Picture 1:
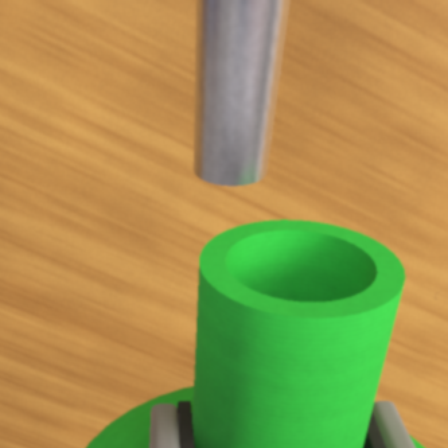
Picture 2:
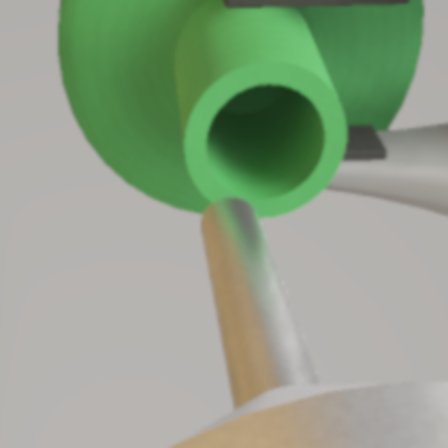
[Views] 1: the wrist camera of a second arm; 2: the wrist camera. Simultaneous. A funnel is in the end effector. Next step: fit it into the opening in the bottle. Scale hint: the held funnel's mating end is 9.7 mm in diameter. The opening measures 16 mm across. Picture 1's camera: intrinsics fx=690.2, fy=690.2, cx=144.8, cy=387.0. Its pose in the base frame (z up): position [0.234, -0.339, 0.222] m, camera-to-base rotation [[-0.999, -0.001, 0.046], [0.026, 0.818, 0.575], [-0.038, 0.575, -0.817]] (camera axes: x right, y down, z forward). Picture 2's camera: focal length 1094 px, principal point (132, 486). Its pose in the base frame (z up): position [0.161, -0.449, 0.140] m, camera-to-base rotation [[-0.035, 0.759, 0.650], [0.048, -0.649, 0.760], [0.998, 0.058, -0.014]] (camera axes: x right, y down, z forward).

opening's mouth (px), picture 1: (300, 263)
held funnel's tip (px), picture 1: (229, 170)
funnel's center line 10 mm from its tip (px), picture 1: (237, 70)
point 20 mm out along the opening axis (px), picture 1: (328, 63)
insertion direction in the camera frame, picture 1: [0.01, 0.78, 0.62]
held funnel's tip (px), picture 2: (229, 224)
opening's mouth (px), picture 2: (265, 143)
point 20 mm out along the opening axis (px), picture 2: (282, 209)
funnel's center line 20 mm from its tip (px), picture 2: (250, 300)
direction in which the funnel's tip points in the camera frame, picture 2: [-0.06, -0.63, 0.77]
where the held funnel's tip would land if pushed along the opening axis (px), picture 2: (224, 197)
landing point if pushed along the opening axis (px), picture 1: (225, 242)
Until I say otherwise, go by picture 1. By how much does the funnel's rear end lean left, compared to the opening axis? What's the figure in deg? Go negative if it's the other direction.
-0.6
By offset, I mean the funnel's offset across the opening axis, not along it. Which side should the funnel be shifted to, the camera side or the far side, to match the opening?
The camera side, 4 mm.
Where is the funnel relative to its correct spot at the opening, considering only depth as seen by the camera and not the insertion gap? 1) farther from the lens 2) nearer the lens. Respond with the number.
1
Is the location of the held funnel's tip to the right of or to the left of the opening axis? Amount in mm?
left, 8 mm
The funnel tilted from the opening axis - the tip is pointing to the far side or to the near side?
far side
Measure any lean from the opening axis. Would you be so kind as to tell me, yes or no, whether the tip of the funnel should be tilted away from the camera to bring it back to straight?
No
